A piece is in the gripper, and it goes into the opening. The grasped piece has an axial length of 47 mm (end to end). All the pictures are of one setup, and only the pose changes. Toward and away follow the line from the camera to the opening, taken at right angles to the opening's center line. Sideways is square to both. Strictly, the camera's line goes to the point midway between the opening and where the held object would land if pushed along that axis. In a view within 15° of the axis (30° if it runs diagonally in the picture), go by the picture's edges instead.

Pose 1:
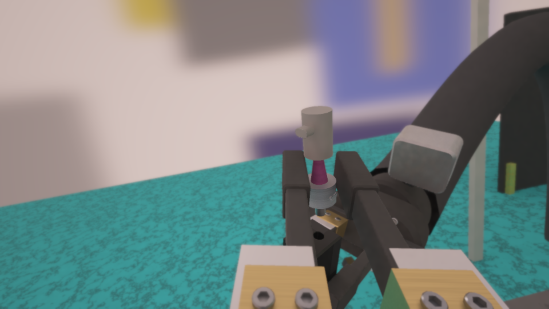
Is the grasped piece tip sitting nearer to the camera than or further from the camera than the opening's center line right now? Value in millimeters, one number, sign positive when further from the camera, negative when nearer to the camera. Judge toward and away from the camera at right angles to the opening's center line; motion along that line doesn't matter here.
1.9

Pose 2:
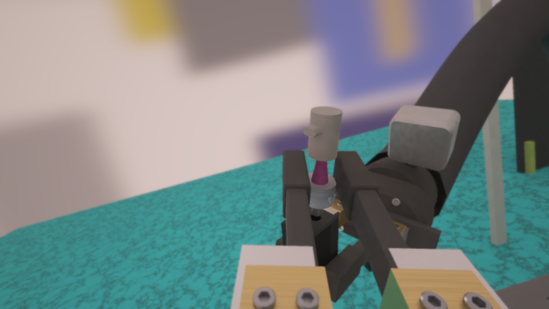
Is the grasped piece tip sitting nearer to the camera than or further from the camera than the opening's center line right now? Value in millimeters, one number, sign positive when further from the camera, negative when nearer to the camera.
-2.9
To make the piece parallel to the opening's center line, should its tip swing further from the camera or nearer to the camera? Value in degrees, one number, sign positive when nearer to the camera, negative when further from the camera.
1

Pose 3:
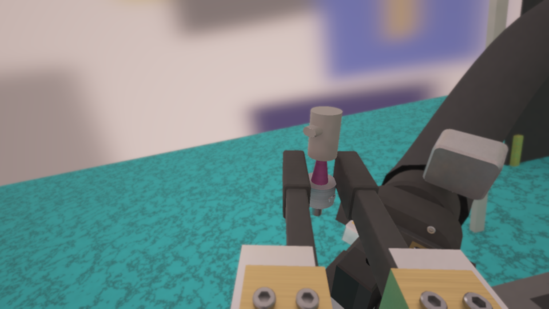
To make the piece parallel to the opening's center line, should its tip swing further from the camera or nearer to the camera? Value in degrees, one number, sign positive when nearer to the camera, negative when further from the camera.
-5

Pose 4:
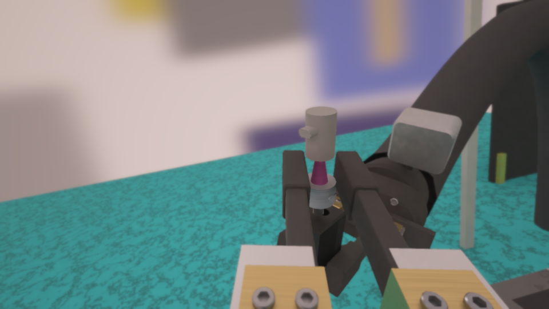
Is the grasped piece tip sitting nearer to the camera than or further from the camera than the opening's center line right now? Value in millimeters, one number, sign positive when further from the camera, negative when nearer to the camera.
-3.9
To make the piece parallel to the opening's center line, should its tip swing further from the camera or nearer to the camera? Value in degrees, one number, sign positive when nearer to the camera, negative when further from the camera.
1

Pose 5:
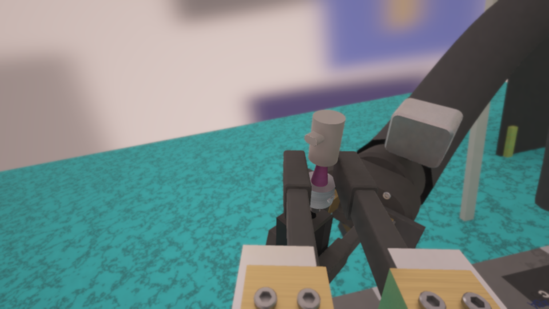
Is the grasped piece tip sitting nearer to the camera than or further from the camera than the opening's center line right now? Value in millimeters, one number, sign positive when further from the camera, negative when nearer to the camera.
-0.2
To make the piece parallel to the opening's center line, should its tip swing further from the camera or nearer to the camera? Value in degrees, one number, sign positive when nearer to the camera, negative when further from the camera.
2

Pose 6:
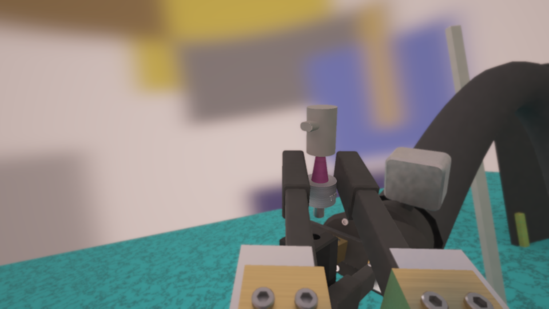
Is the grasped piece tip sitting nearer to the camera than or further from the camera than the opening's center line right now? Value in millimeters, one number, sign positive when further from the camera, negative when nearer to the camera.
-2.9
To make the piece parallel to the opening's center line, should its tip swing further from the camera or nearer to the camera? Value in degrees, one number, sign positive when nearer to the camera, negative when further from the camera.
6

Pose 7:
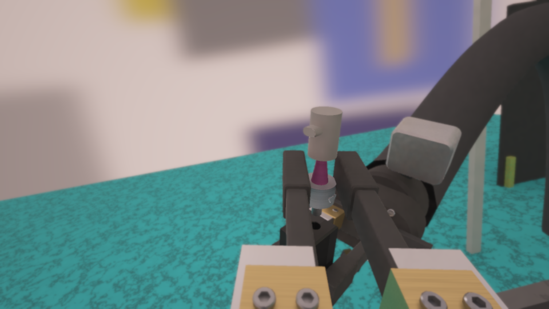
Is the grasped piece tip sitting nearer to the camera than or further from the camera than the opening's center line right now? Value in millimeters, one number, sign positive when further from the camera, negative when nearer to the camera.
0.0
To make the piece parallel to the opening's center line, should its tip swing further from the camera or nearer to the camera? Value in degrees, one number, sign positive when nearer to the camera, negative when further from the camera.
0
